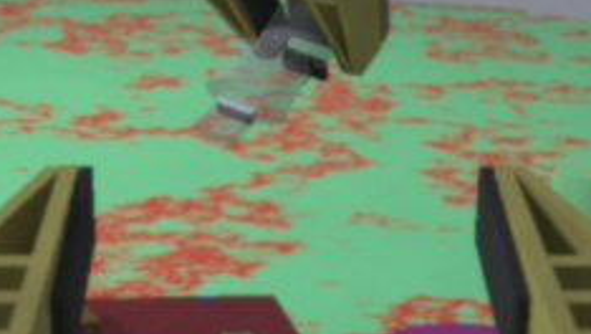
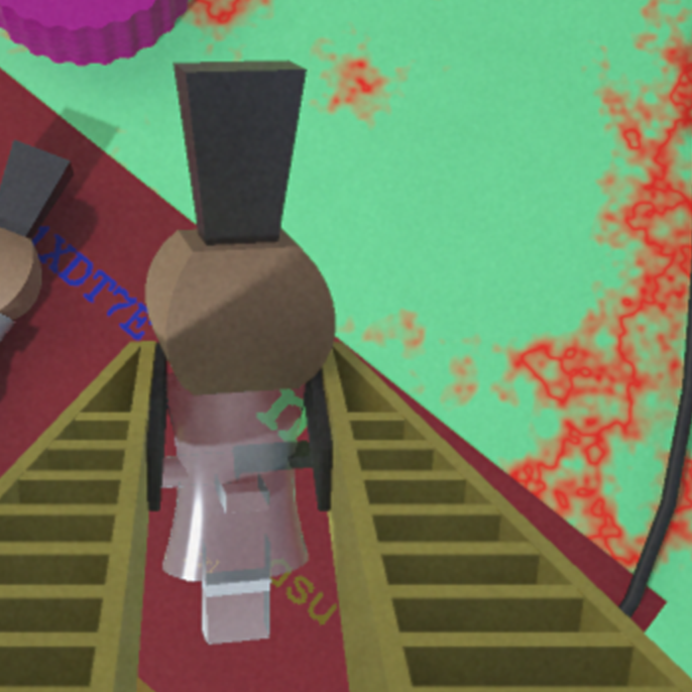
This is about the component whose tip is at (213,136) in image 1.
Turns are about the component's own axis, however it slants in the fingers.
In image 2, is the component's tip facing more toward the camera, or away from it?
Away
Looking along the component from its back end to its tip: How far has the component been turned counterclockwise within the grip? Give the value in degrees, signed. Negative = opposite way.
11
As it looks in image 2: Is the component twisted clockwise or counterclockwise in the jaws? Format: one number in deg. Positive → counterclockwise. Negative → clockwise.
11
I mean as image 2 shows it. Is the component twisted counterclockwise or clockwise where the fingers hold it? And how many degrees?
11° counterclockwise
